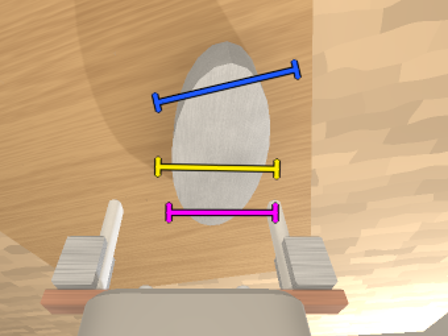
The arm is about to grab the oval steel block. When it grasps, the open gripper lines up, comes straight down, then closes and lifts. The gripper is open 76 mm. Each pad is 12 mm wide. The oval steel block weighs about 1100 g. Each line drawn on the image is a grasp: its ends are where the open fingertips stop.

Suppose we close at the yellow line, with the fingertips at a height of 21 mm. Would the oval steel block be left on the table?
No.
